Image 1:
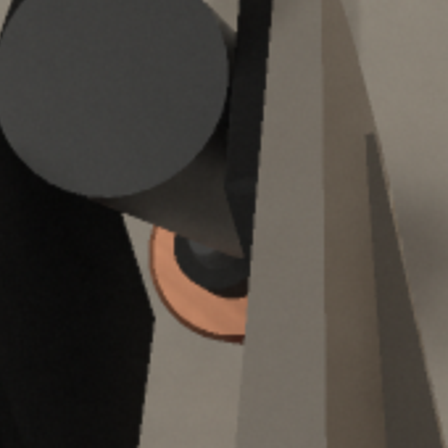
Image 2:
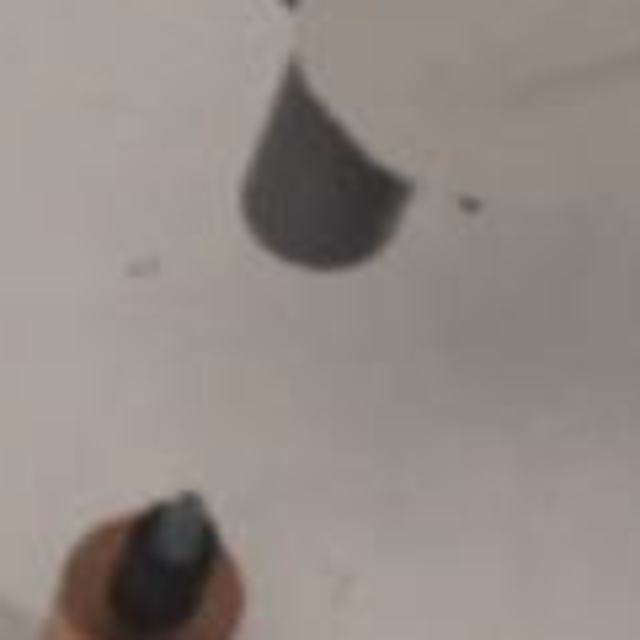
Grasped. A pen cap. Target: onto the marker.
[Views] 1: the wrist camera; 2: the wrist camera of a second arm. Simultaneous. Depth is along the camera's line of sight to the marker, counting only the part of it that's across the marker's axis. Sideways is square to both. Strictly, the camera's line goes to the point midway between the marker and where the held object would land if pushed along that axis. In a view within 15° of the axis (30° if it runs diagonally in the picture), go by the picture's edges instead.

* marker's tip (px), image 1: (203, 239)
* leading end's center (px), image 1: (257, 174)
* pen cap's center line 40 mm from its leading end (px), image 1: (126, 87)
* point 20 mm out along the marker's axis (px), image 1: (151, 218)
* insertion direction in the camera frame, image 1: [0.15, 0.22, 0.97]
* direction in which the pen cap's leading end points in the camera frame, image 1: [0.15, 0.22, 0.97]
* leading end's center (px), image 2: (319, 203)
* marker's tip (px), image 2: (190, 504)
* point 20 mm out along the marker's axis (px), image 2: (250, 364)
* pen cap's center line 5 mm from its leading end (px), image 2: (338, 159)
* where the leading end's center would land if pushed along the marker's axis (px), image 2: (231, 411)
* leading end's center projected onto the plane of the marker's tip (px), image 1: (311, 211)

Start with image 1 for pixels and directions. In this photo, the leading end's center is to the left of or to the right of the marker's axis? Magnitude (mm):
right, 8.9 mm

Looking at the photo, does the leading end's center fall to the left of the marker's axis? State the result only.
no

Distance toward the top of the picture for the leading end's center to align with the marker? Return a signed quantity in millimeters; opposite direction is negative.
-2.2

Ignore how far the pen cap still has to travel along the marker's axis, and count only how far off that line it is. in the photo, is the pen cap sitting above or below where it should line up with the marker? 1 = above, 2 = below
1

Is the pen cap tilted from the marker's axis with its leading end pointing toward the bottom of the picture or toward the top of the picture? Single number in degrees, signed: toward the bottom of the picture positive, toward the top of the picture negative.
0.0
